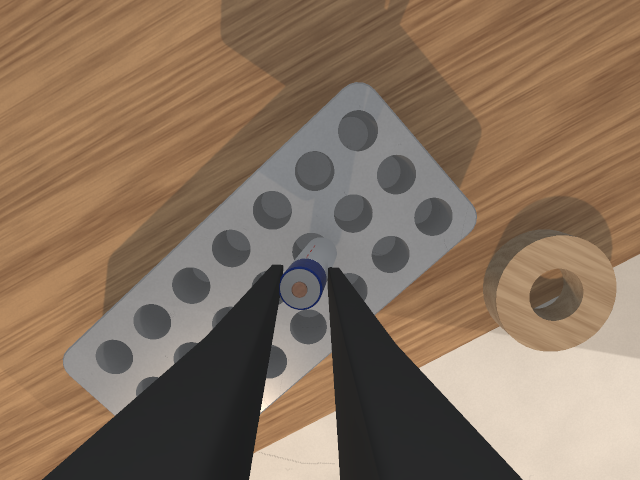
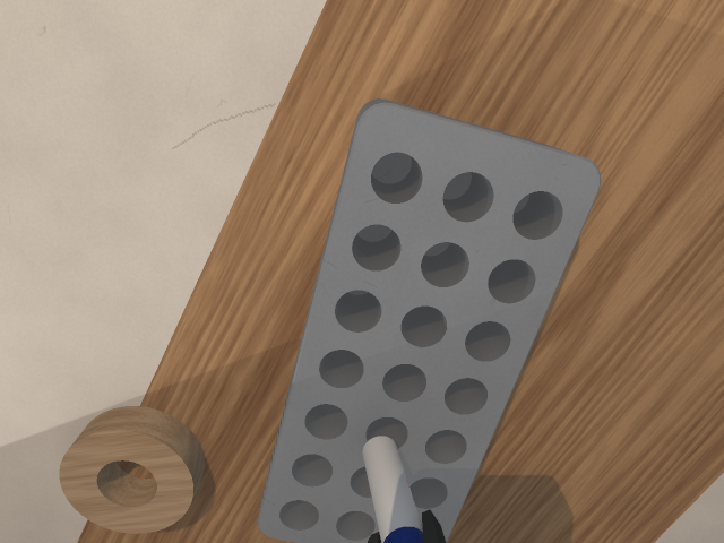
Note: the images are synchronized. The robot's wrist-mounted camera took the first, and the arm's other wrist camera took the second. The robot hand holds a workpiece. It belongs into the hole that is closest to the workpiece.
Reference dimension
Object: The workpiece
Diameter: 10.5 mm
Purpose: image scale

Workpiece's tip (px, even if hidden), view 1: (321, 252)
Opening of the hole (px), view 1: (311, 251)
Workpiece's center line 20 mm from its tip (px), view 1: (313, 266)
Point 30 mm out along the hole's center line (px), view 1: (311, 275)
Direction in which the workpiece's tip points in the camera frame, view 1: [0.11, -0.15, 0.98]
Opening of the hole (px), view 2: (386, 434)
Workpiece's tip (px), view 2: (379, 449)
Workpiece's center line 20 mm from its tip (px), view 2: (392, 499)
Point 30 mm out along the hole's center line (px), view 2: (393, 514)
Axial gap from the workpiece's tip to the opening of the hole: 4.1 mm
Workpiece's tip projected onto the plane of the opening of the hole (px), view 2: (378, 440)
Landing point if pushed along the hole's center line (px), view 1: (320, 250)
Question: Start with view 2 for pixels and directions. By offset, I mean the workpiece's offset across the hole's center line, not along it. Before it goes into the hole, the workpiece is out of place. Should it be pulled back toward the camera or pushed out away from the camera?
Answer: Pulled back
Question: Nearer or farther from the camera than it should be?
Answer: farther
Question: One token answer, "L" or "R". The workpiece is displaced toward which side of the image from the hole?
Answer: L
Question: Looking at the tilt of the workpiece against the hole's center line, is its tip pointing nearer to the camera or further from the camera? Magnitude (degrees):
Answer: 2.1 degrees further
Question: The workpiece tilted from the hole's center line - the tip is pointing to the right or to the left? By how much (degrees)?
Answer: 7.6 degrees left
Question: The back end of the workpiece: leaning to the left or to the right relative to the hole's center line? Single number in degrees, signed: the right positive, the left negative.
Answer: 7.6
